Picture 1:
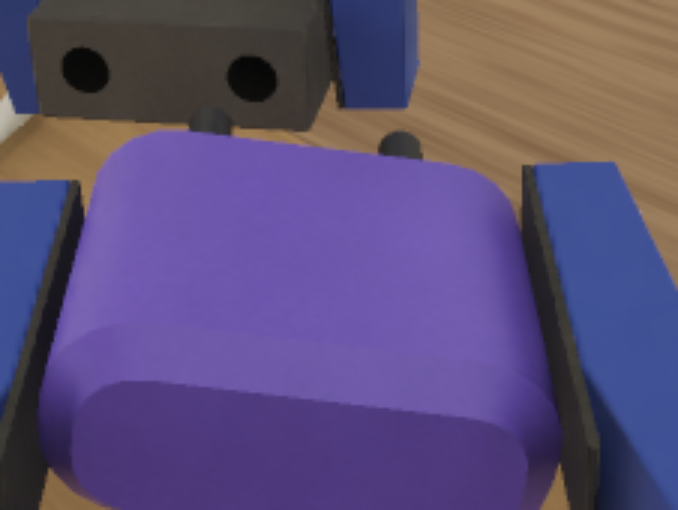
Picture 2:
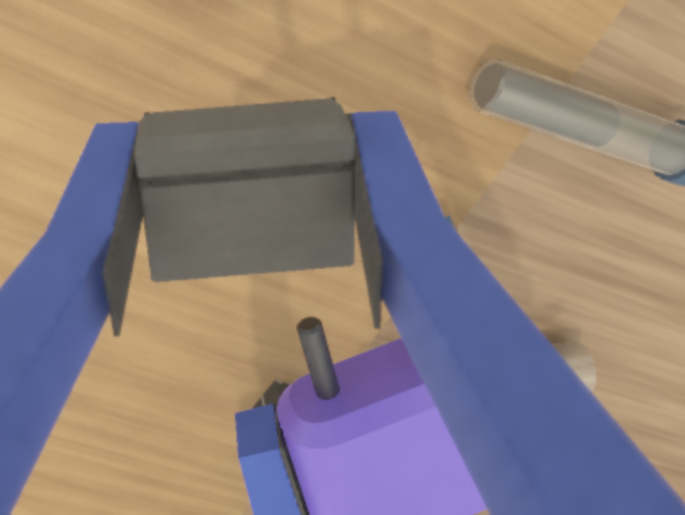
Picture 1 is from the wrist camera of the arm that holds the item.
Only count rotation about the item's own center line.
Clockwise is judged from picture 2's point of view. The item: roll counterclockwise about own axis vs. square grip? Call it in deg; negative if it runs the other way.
10
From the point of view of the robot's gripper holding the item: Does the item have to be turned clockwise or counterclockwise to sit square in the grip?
Counterclockwise
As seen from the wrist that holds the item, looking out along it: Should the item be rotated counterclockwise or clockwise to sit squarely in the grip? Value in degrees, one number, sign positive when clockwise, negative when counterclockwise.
-10
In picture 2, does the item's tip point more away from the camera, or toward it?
Toward
